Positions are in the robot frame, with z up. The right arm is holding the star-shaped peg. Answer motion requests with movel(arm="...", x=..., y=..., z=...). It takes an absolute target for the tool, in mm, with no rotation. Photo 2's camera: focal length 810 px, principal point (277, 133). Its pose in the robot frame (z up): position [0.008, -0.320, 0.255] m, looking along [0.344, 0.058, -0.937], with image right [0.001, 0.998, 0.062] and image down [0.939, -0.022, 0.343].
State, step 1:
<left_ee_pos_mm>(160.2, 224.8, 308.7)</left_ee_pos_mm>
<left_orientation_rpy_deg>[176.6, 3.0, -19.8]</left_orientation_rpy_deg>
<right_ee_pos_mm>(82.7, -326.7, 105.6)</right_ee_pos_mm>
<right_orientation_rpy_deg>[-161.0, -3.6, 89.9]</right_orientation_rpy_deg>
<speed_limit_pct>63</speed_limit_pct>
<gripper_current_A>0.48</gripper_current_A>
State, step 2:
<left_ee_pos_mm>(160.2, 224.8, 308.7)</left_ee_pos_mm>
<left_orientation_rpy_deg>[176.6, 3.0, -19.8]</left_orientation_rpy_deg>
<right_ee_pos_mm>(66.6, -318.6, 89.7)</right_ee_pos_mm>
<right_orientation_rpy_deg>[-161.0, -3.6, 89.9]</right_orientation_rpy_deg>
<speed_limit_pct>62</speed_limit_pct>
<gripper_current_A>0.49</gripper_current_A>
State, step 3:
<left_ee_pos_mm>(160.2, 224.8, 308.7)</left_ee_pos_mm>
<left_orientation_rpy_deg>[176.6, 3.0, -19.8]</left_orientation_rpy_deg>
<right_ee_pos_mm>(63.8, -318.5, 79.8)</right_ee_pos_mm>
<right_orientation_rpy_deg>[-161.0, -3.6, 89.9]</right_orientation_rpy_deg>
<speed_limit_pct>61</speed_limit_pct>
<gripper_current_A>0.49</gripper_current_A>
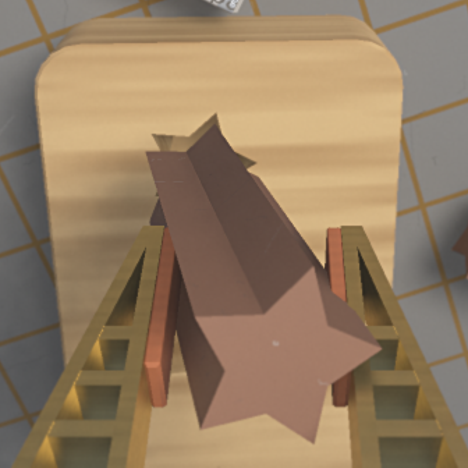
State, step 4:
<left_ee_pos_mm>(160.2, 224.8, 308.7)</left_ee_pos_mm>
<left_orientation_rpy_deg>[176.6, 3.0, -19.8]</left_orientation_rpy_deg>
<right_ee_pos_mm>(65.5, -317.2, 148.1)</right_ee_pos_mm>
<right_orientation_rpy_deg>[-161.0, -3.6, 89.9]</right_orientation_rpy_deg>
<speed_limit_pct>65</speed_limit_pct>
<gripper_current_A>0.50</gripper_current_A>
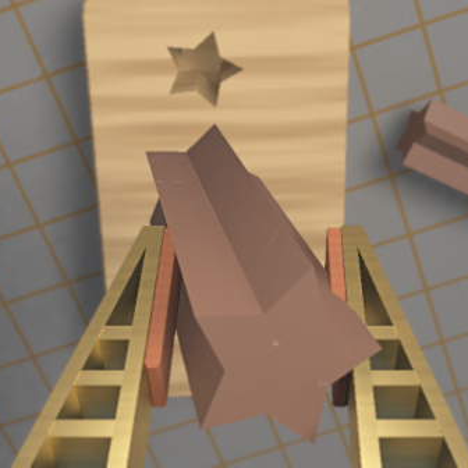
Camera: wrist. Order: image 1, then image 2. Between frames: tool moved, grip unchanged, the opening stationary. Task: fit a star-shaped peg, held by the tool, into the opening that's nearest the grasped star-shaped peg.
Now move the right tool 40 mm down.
movel(arm="right", x=65.5, y=-317.2, z=108.1)
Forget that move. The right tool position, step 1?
(82.7, -326.7, 105.6)
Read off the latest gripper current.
0.50 A
